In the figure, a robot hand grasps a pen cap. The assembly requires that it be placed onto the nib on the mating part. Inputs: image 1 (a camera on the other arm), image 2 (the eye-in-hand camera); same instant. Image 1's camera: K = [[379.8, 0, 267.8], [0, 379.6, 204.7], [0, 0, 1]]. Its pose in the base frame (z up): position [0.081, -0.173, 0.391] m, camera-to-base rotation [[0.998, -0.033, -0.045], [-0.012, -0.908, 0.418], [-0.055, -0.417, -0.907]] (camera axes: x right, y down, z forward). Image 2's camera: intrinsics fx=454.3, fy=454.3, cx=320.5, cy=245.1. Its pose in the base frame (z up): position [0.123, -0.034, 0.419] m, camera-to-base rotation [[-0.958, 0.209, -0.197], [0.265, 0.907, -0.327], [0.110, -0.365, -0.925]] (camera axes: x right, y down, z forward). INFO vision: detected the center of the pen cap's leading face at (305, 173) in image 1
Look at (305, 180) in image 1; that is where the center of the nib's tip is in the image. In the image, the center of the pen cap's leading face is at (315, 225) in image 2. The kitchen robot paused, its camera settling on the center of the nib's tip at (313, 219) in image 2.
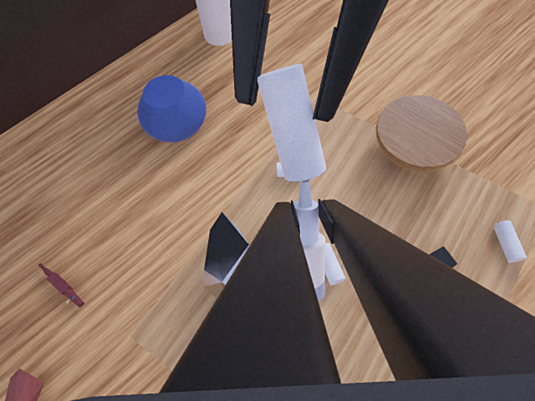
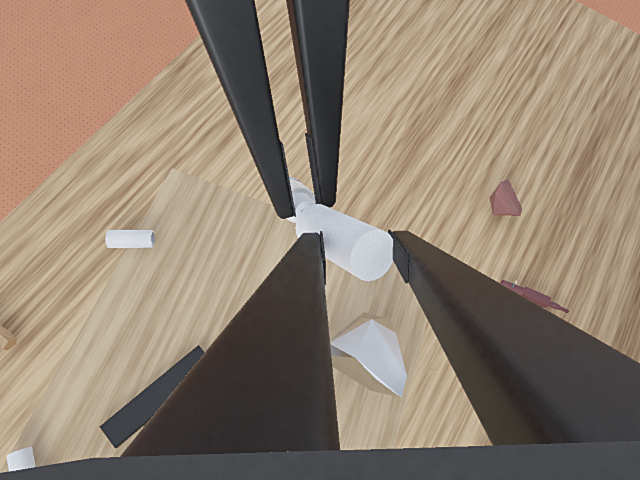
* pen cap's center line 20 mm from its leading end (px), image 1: (292, 124)
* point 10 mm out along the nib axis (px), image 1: (304, 156)
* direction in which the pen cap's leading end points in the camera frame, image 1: [0.27, 0.88, 0.38]
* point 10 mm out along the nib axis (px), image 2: (319, 226)
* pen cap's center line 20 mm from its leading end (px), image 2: (341, 239)
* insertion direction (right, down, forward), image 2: [-0.25, -0.29, 0.92]
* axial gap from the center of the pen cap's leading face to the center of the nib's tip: 2.6 mm
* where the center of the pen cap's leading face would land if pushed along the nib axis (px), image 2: (313, 223)
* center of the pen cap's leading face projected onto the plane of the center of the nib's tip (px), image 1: (305, 179)
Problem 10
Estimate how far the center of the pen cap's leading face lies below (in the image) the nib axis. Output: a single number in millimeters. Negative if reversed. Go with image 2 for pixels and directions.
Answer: 1.6
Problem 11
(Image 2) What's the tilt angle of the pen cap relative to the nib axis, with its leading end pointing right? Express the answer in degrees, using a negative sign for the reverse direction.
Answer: -13
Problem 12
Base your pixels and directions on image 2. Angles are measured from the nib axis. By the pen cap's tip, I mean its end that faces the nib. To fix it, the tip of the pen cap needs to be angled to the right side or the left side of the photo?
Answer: It needs to be angled to the right side.
